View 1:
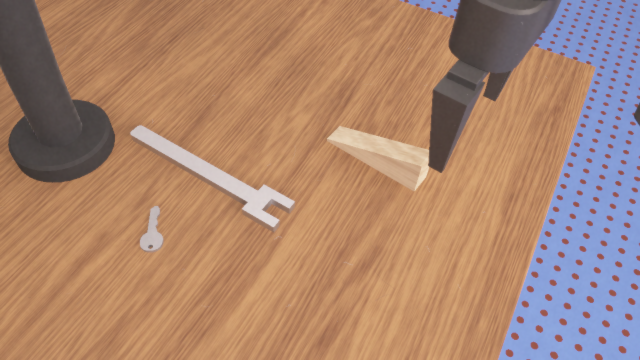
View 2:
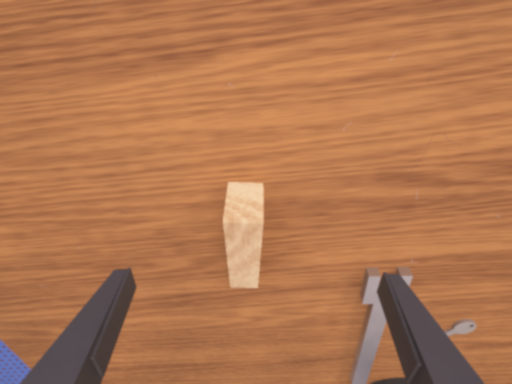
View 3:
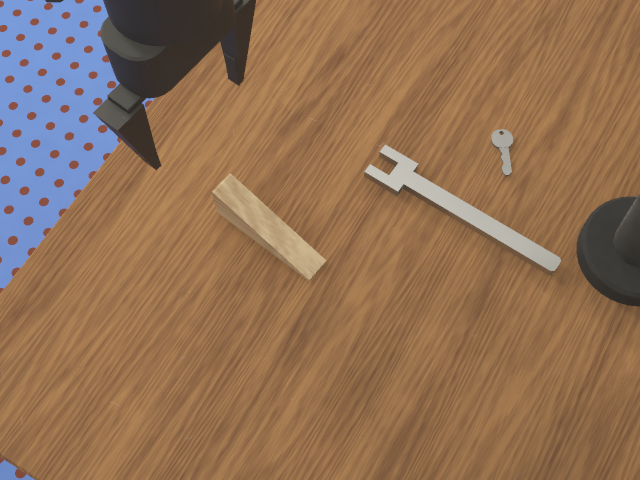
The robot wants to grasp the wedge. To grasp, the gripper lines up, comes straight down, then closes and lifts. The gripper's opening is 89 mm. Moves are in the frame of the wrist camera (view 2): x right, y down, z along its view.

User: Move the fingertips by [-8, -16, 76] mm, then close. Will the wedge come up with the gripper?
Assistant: Yes.
